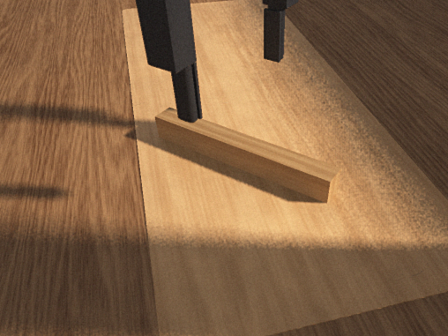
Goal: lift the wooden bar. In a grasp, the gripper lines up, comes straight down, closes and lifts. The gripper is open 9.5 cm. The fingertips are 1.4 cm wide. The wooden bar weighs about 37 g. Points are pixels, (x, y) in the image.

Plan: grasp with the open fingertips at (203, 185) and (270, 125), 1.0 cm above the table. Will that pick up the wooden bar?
Yes.
